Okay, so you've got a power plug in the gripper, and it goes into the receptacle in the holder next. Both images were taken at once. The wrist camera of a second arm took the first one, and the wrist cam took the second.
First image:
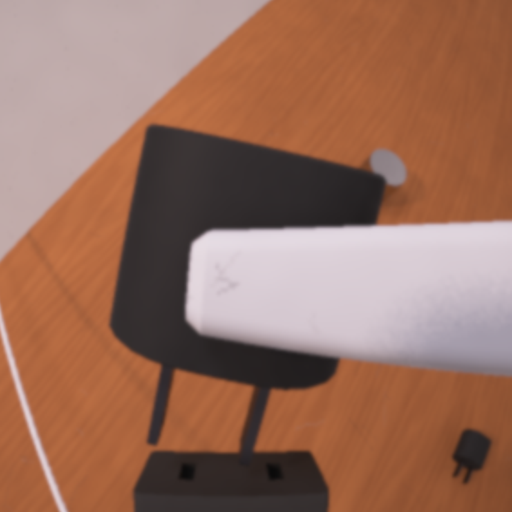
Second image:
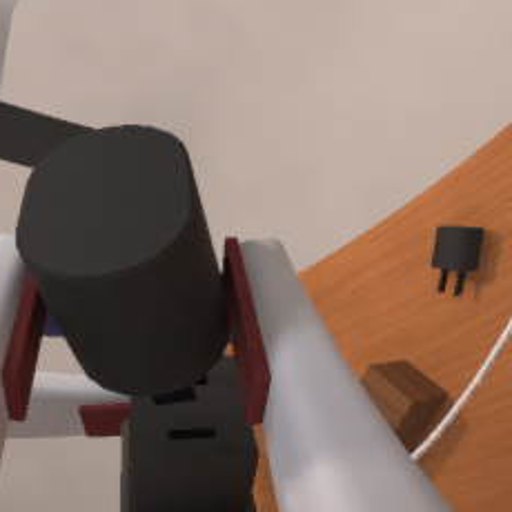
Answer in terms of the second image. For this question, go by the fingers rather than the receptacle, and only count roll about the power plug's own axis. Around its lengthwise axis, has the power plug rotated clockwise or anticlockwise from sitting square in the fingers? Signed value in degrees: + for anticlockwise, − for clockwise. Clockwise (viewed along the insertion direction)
+2

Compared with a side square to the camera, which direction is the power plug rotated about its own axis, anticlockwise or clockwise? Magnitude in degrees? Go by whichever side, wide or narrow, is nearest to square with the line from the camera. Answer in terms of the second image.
14 deg clockwise

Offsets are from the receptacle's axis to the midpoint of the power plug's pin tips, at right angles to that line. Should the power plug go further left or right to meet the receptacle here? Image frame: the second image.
right

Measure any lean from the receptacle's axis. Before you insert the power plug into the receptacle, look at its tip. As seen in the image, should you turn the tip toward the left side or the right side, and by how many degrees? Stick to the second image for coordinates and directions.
The left side, 13 degrees

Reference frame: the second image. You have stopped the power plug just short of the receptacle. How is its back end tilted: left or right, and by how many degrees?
Left, 13°

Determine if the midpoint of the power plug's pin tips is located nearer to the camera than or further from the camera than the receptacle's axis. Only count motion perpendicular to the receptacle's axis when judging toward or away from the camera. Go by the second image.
further

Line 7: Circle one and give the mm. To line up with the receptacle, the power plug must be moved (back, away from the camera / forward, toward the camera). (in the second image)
Forward, toward the camera, 4.2 mm

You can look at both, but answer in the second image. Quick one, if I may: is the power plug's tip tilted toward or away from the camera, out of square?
Away

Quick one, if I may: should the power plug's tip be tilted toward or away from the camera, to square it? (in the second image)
Toward
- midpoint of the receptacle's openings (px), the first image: (231, 471)
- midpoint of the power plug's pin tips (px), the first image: (199, 445)
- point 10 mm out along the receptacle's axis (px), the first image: (231, 408)
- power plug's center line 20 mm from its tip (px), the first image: (229, 316)
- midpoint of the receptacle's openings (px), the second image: (188, 406)
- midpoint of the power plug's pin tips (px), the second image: (174, 369)
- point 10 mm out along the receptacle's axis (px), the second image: (191, 365)
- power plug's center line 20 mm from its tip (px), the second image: (144, 298)
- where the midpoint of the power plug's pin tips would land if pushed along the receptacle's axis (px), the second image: (173, 389)
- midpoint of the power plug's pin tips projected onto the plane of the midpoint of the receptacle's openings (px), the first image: (200, 476)

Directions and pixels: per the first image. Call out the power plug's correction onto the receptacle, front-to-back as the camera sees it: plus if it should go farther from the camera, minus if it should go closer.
+2.0 mm

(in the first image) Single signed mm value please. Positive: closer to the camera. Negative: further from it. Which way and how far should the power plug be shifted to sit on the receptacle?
-2.0
